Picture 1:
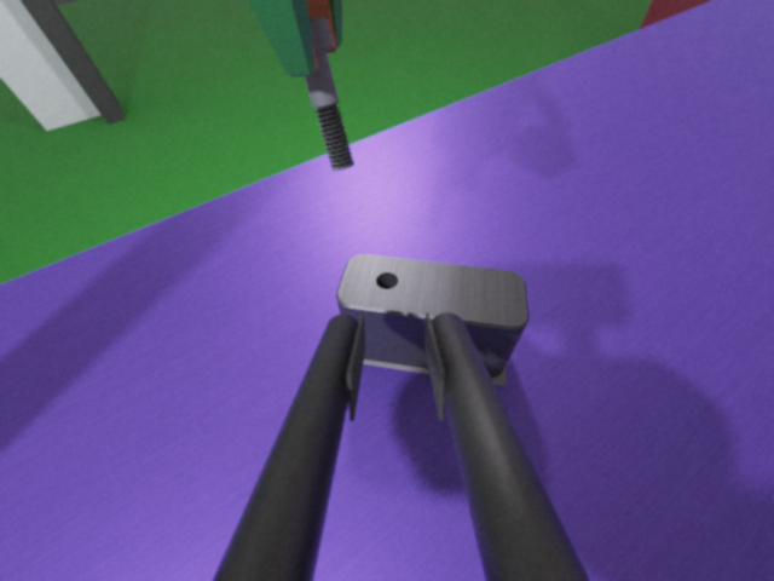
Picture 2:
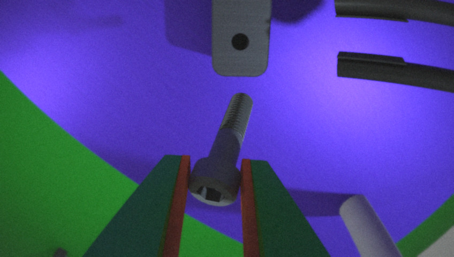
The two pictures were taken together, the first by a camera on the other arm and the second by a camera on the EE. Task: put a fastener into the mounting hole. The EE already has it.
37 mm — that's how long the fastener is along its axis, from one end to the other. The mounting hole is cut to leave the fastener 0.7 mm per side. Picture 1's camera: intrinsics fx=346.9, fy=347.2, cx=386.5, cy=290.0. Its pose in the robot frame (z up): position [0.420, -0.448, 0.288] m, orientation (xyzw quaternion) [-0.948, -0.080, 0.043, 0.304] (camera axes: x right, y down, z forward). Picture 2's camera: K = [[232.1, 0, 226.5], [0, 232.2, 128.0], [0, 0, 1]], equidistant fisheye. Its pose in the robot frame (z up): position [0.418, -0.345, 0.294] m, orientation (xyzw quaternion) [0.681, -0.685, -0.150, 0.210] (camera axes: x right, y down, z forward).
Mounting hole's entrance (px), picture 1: (387, 280)
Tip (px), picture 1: (343, 167)
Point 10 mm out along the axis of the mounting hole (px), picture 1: (386, 263)
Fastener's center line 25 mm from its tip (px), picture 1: (318, 76)
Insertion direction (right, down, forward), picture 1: [0.02, 0.64, 0.77]
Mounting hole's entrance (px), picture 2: (240, 41)
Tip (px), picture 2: (242, 101)
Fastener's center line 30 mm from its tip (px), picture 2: (218, 171)
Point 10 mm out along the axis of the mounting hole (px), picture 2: (241, 44)
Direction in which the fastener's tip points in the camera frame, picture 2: [0.25, -0.67, 0.70]
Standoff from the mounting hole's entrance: 49.4 mm
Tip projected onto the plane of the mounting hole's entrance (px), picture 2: (235, 66)
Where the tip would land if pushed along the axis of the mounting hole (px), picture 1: (356, 273)
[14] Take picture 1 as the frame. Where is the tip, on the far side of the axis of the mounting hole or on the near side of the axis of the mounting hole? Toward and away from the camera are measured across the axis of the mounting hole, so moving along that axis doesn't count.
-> Far side
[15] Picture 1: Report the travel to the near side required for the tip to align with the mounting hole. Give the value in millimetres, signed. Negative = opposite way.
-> 5.7
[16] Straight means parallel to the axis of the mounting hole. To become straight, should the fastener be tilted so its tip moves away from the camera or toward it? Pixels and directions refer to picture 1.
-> It should be tilted so its tip moves away from the camera.
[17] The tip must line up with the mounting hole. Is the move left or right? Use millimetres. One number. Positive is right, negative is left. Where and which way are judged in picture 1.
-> 12.4
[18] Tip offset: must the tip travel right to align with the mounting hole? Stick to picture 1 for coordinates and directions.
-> Yes
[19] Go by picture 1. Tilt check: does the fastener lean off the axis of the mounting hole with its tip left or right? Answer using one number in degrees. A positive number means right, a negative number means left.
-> 9
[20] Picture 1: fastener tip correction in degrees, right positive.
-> -9
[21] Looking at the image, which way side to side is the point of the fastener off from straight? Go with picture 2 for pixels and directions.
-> Right
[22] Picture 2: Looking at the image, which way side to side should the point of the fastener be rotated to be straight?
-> Left
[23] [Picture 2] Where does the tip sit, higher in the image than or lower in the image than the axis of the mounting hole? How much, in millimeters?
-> Lower, 13.5 mm
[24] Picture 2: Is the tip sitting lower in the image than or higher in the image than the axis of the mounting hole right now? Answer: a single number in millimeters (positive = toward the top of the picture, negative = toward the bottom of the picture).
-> -13.5
